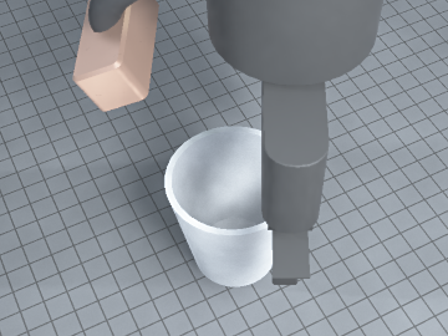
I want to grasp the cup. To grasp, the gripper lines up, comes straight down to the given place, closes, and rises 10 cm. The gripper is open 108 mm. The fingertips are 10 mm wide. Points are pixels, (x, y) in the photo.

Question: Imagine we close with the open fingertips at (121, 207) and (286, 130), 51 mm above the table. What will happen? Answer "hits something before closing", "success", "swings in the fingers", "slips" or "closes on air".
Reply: slips
